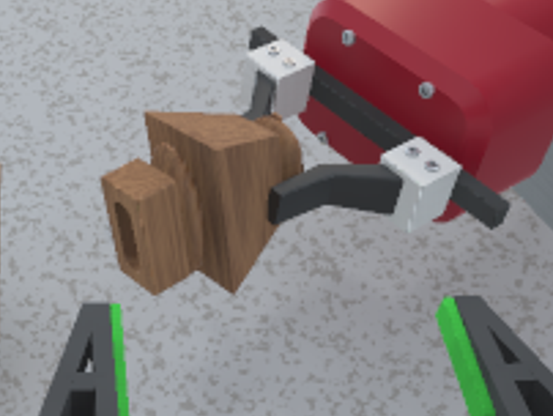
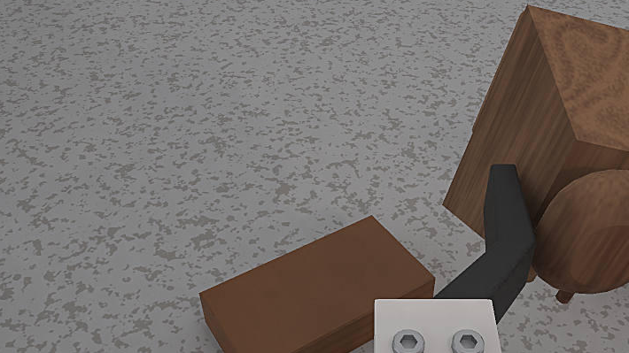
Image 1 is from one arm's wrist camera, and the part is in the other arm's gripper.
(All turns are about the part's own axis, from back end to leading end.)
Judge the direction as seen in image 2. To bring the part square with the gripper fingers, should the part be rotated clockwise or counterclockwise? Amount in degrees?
14° counterclockwise
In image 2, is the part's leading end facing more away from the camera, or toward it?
away
